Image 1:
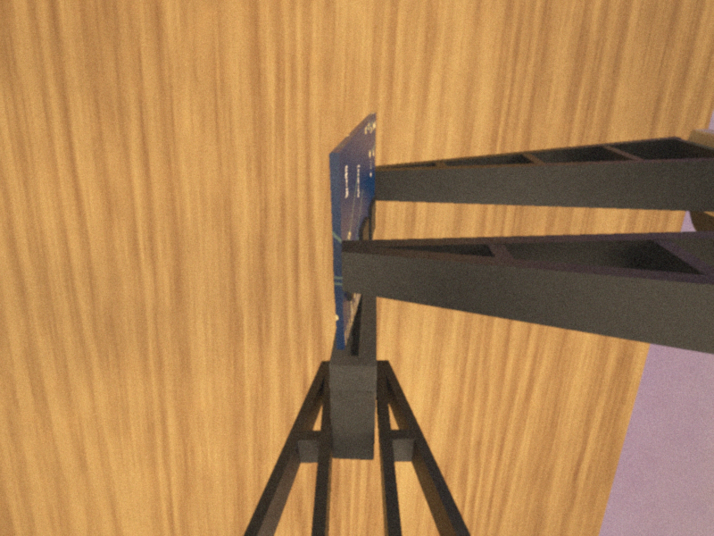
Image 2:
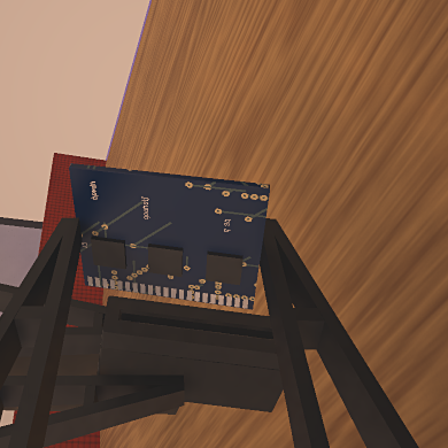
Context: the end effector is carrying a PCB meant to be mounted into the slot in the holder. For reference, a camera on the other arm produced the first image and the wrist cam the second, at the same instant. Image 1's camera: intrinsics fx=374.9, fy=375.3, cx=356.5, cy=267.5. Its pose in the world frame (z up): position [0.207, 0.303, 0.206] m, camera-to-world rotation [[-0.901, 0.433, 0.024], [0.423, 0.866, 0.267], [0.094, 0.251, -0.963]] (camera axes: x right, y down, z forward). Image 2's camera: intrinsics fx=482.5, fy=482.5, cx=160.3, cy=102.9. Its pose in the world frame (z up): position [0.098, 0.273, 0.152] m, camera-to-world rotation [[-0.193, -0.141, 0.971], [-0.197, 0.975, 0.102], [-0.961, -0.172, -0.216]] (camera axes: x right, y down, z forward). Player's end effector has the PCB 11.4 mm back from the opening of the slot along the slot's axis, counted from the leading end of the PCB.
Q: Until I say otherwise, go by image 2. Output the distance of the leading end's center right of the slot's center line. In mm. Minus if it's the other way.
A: -10.8
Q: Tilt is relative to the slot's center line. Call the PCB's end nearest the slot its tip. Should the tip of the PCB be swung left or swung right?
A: It should be swung left.
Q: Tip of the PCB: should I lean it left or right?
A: Left.
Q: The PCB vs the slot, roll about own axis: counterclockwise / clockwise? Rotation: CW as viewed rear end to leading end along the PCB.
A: clockwise
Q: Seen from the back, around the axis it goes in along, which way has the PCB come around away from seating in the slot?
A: Clockwise
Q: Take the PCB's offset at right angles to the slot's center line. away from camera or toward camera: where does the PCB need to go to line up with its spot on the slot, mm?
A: away from camera, 3.1 mm
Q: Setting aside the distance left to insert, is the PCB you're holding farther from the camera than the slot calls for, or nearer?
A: Nearer
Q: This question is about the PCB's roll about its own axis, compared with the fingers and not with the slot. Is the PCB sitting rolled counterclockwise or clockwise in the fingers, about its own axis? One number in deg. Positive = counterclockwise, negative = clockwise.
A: -9
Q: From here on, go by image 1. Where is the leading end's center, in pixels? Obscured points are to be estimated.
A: [358, 291]
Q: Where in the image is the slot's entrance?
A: [357, 310]
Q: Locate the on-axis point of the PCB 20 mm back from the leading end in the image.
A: [358, 219]
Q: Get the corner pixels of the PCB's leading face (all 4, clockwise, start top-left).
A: [367, 252], [373, 253], [344, 349], [337, 348]
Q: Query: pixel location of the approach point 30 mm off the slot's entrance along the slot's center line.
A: [358, 210]
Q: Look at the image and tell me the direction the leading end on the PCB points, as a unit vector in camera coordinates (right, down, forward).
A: [0.00, 0.86, 0.50]
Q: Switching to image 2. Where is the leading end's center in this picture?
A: [167, 295]
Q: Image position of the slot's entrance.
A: [202, 325]
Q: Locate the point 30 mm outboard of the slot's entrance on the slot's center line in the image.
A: [224, 249]
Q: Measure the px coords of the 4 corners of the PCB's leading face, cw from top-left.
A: [87, 280], [251, 304], [251, 310], [86, 285]
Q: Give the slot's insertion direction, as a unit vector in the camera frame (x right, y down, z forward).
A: [-0.14, 0.84, 0.52]
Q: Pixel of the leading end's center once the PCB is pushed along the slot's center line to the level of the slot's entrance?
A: [161, 321]
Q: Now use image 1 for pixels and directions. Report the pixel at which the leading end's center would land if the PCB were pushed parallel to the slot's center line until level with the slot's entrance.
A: [358, 330]
